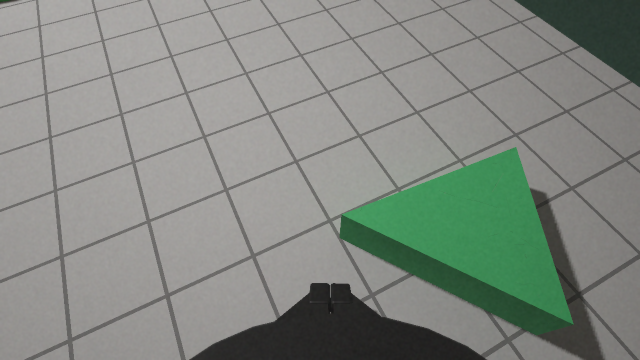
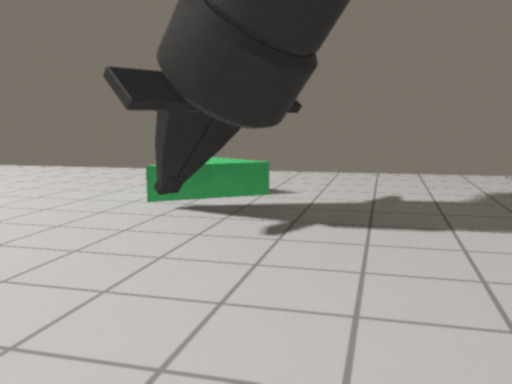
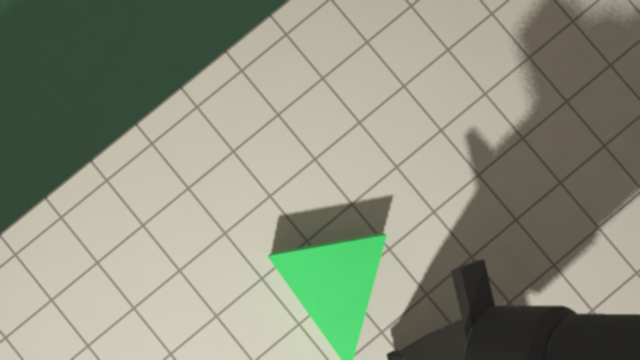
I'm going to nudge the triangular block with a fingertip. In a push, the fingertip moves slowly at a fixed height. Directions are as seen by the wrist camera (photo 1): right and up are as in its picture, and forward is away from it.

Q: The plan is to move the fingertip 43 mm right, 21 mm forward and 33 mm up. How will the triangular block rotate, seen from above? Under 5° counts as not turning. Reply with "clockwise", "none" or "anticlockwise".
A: clockwise

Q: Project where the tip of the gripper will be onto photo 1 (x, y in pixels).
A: [426, 201]
